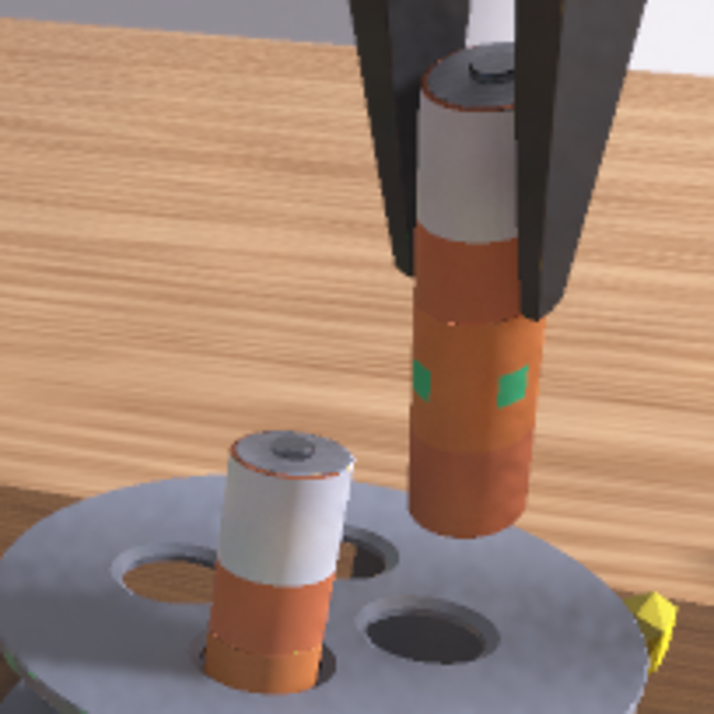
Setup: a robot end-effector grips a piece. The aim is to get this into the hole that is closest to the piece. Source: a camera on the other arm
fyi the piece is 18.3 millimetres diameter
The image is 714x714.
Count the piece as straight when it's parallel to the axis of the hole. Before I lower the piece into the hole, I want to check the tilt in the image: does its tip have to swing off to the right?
No
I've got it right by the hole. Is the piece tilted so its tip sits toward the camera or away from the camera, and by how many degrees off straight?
Tip away from the camera, 15.9°
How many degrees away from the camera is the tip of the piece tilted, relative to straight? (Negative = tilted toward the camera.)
15.9°
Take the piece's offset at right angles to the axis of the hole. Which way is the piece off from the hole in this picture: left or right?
right
